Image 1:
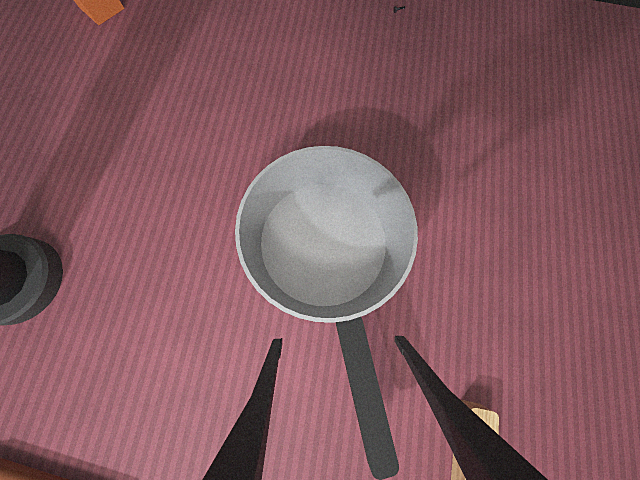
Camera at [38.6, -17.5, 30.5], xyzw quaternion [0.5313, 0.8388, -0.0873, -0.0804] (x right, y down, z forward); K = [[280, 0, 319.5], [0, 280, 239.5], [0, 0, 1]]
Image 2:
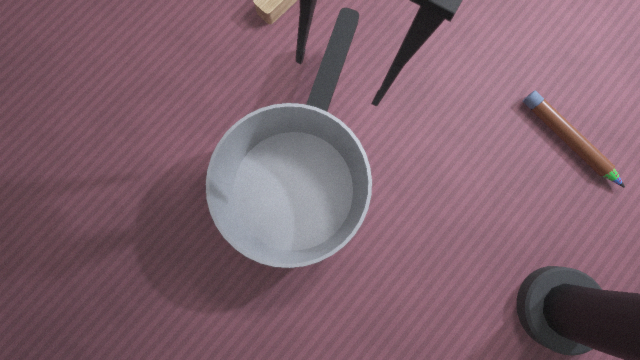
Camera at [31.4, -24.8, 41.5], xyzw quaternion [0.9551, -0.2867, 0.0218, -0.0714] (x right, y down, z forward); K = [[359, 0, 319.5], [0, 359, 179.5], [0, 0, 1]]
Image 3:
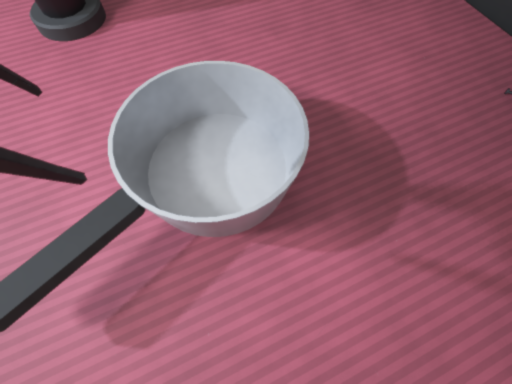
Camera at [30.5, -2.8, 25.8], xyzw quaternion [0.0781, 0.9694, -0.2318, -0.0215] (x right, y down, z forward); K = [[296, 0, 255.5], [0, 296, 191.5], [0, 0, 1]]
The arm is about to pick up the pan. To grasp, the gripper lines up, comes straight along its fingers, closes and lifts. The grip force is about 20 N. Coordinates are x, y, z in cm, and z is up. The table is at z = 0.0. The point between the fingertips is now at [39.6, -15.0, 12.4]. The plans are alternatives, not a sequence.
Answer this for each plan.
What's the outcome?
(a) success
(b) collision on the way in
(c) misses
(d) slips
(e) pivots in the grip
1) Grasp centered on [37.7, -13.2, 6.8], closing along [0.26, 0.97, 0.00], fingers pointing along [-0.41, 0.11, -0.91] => c
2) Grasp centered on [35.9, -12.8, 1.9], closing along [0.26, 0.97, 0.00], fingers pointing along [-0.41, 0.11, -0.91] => e
